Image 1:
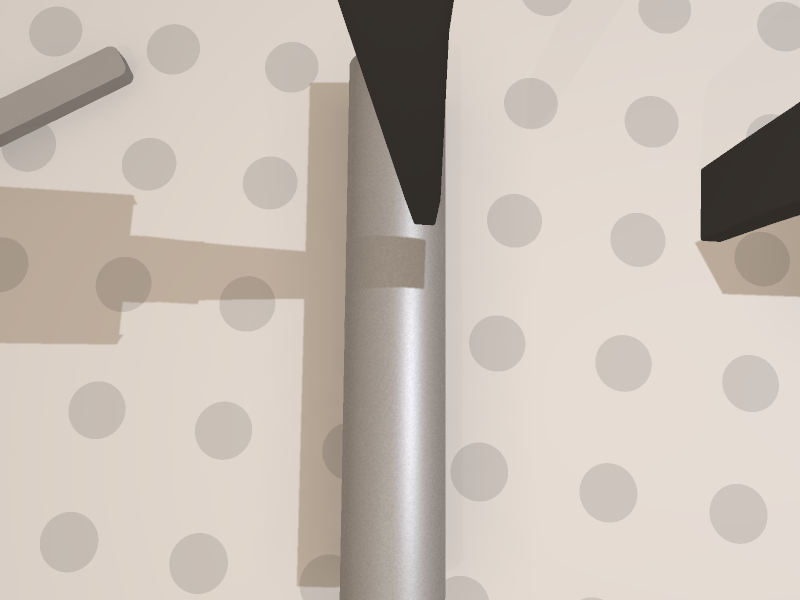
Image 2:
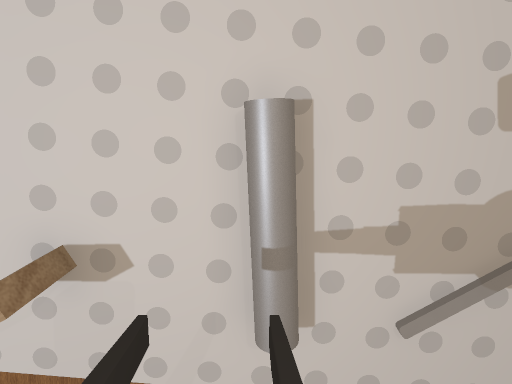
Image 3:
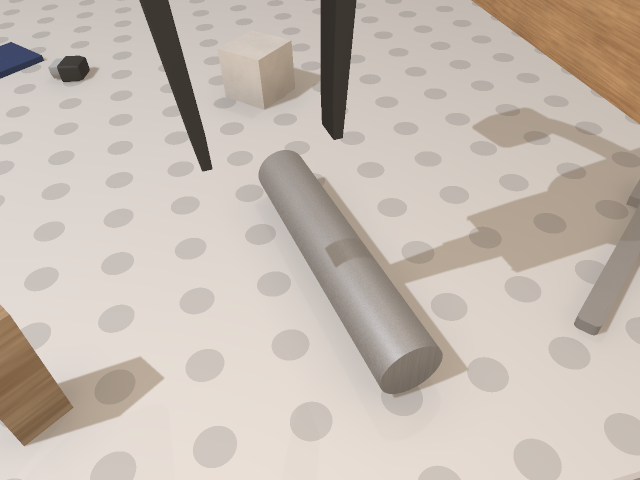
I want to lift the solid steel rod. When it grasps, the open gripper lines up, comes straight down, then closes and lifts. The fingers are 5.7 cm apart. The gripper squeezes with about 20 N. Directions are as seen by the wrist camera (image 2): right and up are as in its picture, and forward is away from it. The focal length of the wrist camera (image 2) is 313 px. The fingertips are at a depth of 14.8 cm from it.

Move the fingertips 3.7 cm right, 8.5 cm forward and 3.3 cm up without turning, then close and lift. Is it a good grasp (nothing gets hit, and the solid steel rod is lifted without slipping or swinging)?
No.

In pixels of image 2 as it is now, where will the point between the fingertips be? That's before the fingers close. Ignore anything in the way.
[276, 236]

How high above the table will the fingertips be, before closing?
3.0 cm

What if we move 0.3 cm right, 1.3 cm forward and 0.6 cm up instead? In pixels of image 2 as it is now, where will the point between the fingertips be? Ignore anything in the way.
[217, 306]

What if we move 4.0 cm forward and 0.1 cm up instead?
[218, 300]

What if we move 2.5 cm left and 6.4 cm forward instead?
[186, 288]

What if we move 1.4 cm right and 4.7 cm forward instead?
[242, 297]

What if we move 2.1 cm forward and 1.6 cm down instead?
[214, 343]

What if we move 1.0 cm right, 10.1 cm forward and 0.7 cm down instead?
[241, 283]

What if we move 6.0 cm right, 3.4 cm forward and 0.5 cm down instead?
[321, 314]

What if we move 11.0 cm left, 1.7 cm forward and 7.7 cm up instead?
[6, 170]
